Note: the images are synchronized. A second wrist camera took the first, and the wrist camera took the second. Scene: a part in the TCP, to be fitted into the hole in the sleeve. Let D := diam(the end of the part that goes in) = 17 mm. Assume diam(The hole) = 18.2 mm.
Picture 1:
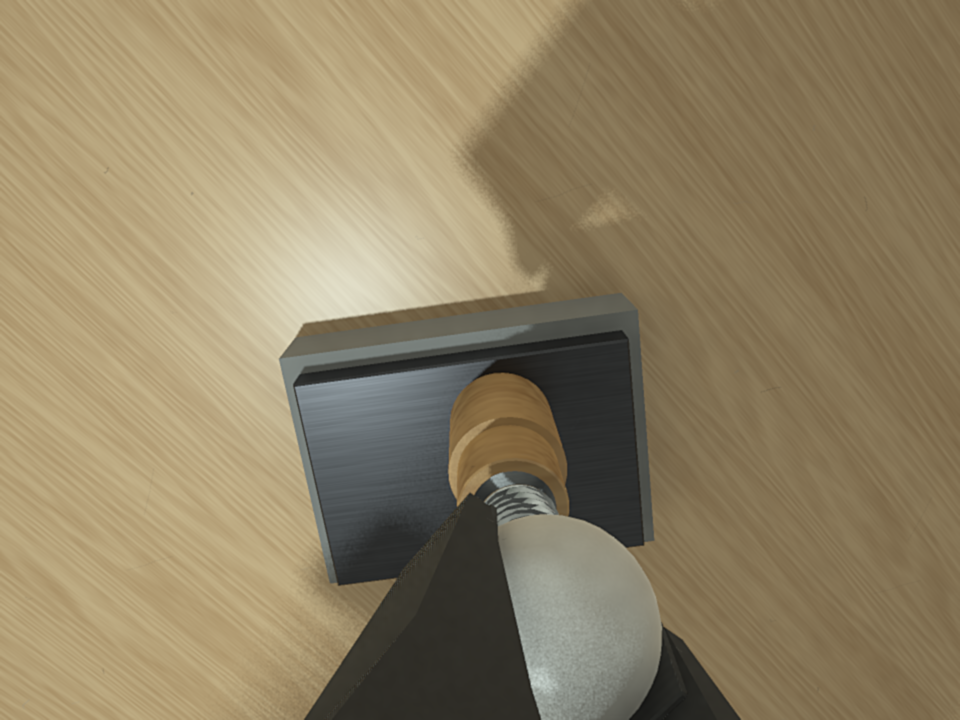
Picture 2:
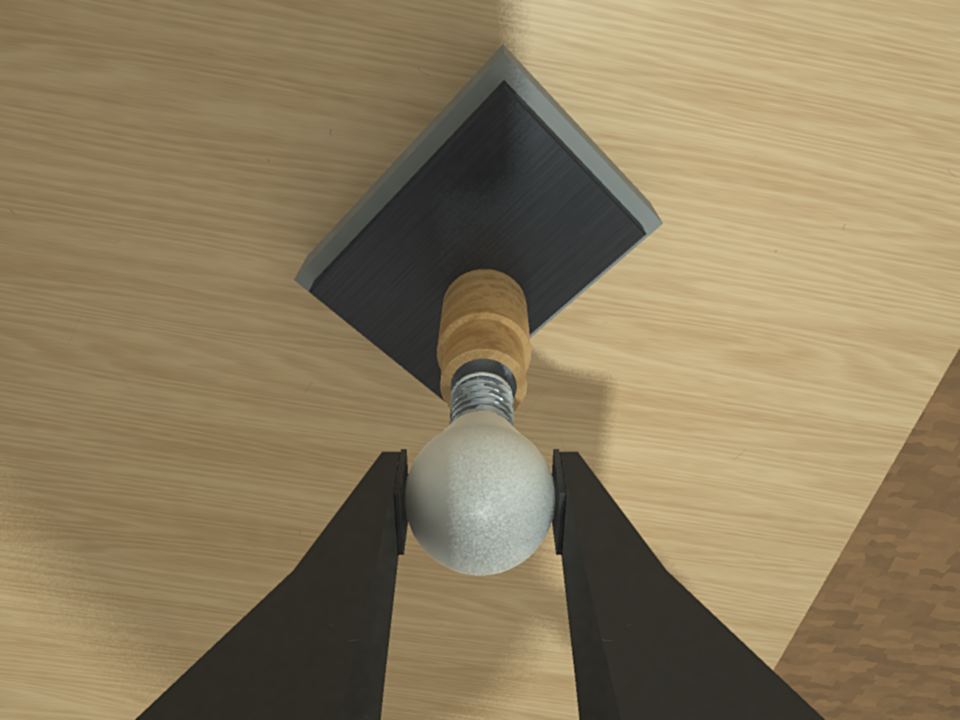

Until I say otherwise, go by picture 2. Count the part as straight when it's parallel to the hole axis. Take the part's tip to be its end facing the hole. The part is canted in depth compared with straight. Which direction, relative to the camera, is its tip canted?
Toward the camera
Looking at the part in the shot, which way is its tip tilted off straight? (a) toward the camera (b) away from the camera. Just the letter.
a
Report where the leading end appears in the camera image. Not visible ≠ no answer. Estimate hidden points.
(482, 395)
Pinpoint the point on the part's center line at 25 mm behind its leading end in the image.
(480, 459)
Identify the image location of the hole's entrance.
(483, 387)
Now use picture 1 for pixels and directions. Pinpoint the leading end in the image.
(516, 520)
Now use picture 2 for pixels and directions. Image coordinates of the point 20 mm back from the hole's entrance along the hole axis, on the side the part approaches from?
(483, 429)
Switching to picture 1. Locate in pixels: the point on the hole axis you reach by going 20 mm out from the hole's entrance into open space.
(520, 563)
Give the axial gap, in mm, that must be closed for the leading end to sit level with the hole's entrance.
3.9 mm
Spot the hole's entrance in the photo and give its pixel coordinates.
(513, 510)
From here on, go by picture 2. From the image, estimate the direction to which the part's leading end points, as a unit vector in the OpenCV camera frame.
[0.02, -0.58, 0.82]
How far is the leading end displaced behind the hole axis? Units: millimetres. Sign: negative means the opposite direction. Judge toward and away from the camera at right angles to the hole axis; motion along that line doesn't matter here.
0.2
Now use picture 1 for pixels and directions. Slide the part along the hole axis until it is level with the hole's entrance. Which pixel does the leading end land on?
(515, 510)
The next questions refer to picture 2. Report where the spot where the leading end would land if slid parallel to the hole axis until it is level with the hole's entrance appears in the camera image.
(482, 387)
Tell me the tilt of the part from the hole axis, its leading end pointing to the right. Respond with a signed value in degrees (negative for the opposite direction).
0
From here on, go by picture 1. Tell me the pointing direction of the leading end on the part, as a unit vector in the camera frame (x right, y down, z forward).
[-0.09, -0.23, 0.97]
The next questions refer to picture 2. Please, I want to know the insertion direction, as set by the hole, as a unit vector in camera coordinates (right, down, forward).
[0.01, -0.50, 0.87]
